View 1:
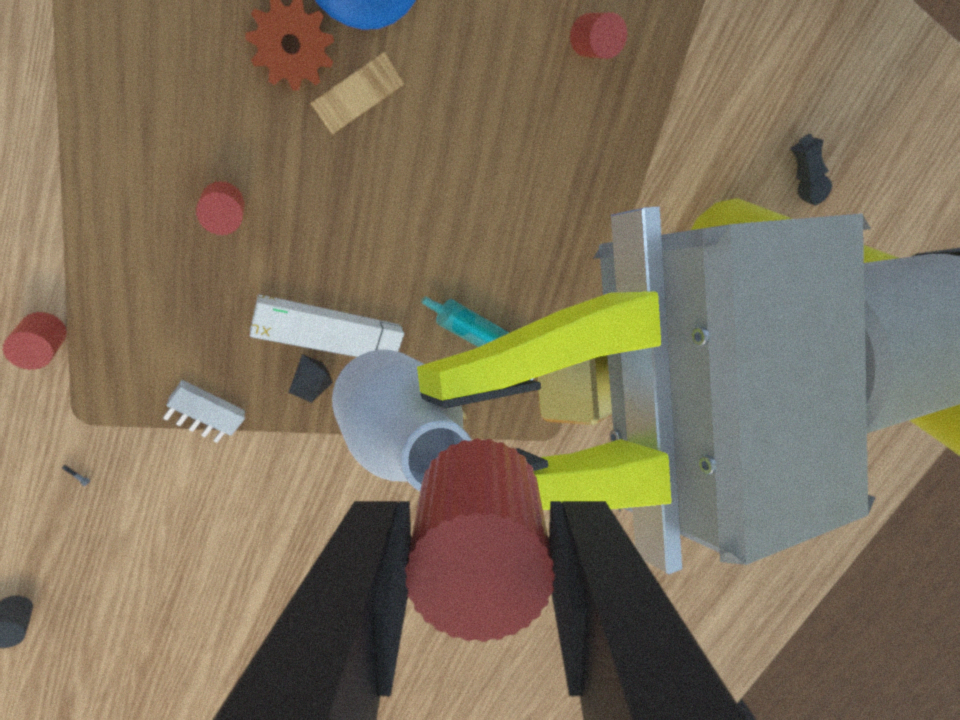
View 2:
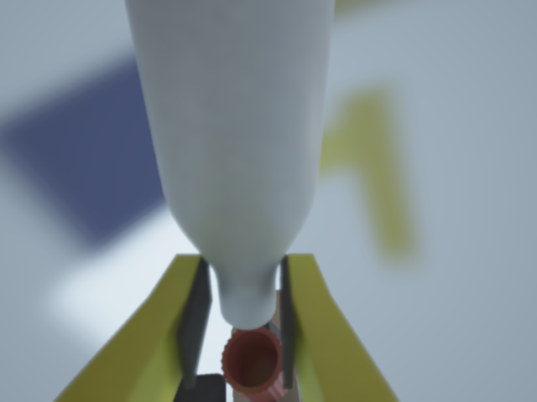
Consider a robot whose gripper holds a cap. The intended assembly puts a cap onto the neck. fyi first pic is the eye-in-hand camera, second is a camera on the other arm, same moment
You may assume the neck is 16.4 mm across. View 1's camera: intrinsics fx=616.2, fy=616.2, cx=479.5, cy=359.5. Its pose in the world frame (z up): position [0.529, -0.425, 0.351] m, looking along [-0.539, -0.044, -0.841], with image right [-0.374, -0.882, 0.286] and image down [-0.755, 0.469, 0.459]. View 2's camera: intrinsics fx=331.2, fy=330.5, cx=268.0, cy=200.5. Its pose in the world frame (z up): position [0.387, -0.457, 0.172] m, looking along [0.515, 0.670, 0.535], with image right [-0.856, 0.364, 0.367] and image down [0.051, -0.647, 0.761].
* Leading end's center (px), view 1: (479, 492)
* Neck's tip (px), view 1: (439, 458)
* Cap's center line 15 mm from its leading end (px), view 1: (479, 538)
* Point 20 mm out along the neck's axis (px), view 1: (464, 485)
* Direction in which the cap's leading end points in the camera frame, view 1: [0.00, -0.28, 0.96]
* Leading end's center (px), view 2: (251, 357)
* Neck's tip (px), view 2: (247, 306)
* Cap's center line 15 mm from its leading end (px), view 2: (259, 368)
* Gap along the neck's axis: 23.4 mm
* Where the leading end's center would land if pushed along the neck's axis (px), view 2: (249, 311)
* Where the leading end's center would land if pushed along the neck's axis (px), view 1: (447, 459)
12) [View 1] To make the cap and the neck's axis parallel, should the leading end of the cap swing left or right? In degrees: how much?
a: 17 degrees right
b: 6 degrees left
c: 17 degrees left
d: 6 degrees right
c
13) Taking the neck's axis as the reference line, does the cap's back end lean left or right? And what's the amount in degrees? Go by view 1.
Left, 17 degrees
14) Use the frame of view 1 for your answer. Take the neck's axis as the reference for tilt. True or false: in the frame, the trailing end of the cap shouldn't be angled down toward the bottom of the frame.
True
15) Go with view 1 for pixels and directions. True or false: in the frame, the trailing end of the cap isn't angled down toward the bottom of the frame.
False
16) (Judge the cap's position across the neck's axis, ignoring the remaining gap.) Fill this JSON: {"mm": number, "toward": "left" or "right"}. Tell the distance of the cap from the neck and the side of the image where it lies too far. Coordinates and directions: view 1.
{"mm": 1.9, "toward": "right"}
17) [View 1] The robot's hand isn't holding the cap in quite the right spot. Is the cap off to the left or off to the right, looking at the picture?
It's off to the right.
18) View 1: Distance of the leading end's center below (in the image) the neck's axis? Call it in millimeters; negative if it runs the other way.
0.4
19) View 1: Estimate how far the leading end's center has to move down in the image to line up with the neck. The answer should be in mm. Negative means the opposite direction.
-0.4
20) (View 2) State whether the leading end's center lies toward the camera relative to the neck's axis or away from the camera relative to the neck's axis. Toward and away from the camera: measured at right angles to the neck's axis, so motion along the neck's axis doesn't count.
Toward
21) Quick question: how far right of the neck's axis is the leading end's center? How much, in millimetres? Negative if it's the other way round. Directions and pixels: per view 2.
0.5
